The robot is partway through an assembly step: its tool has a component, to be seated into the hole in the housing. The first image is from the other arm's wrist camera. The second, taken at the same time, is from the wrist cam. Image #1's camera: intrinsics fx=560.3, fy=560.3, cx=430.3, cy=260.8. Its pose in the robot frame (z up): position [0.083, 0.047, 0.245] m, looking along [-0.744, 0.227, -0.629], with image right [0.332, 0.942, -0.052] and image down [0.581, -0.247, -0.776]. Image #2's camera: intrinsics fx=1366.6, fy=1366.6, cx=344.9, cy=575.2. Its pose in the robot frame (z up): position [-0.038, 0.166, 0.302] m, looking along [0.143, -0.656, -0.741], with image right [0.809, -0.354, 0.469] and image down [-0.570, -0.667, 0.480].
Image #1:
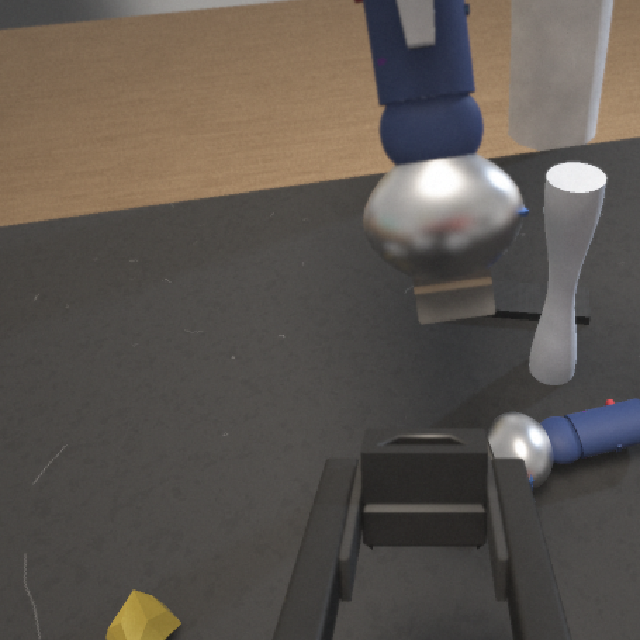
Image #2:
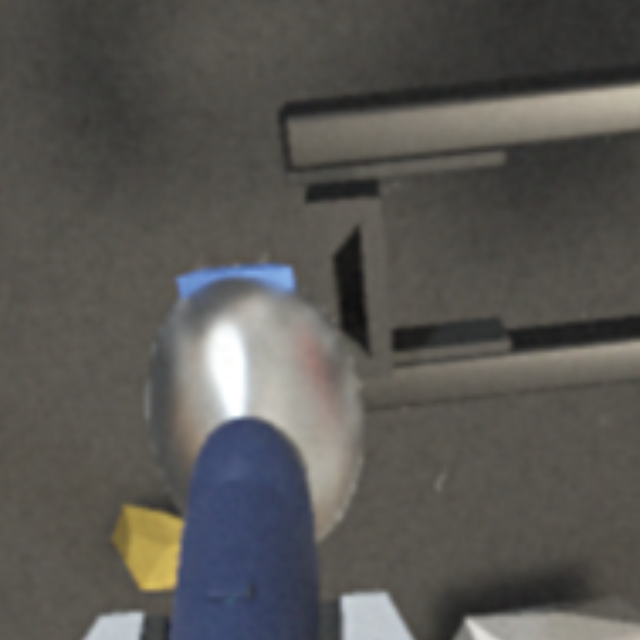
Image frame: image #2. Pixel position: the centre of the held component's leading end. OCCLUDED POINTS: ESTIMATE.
(261, 315)
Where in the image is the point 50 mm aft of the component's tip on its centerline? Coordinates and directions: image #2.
(249, 571)
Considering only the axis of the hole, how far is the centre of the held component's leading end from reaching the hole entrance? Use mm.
25 mm
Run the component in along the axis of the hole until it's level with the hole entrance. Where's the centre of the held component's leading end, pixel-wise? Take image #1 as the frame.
(456, 416)
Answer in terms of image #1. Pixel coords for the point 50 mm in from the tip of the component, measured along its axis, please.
(426, 93)
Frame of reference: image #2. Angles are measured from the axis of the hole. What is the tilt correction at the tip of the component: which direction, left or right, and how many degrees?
Right, 2°
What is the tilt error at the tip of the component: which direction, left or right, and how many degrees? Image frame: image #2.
Left, 2°
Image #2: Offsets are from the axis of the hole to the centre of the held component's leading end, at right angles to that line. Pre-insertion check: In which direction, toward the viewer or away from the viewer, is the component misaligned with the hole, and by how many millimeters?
Toward the viewer, 6 mm
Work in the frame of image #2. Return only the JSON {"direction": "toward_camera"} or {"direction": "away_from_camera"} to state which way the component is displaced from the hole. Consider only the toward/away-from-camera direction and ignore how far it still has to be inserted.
{"direction": "toward_camera"}
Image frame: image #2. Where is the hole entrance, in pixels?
(350, 293)
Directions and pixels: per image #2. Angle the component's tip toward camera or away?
away
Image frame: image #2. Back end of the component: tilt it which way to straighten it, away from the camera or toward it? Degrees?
Toward the camera, 8°
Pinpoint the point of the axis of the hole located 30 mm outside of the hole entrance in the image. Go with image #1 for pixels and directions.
(424, 308)
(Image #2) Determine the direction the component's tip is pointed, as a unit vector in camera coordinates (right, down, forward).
[-0.03, -0.65, 0.76]
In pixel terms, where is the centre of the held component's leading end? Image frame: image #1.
(457, 317)
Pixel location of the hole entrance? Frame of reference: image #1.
(424, 439)
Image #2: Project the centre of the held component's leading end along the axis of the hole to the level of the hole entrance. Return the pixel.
(269, 249)
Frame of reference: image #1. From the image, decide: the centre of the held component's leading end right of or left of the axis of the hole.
Right
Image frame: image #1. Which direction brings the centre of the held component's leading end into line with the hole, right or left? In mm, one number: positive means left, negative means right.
7
